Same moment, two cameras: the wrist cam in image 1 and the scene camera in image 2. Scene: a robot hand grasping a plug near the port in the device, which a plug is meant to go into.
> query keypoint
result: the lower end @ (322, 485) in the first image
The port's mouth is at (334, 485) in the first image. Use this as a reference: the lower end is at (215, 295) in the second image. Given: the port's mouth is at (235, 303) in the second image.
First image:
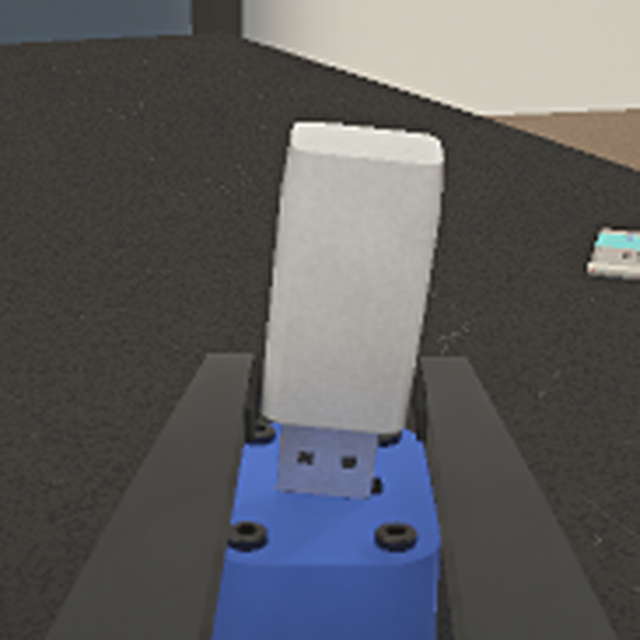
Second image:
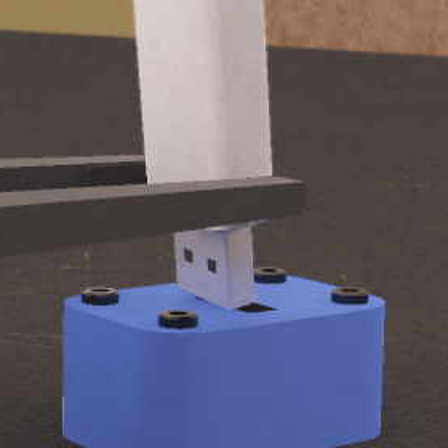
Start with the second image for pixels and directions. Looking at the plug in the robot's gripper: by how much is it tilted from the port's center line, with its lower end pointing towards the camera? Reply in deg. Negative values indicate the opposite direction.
-11

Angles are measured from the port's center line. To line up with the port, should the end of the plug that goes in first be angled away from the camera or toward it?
toward

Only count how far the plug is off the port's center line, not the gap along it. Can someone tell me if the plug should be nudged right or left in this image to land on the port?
It should be nudged right.

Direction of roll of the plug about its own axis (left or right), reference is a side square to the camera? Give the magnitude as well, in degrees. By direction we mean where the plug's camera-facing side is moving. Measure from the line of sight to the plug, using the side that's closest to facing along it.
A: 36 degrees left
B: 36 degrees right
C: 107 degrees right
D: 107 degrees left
B

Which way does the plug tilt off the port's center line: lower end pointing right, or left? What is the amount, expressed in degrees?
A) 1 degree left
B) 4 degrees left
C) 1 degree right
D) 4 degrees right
D

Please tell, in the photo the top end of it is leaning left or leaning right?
left
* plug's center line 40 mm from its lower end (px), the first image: (360, 198)
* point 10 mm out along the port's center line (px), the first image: (335, 414)
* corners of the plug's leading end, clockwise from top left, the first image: (276, 470), (369, 479), (369, 501), (274, 491)
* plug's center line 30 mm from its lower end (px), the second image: (202, 81)
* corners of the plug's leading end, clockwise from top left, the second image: (176, 288), (202, 279), (256, 303), (229, 312)
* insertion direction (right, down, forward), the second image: [-0.02, 0.99, 0.16]
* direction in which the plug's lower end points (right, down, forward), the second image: [0.06, 0.94, 0.34]
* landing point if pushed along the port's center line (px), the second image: (215, 303)
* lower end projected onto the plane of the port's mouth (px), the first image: (322, 493)
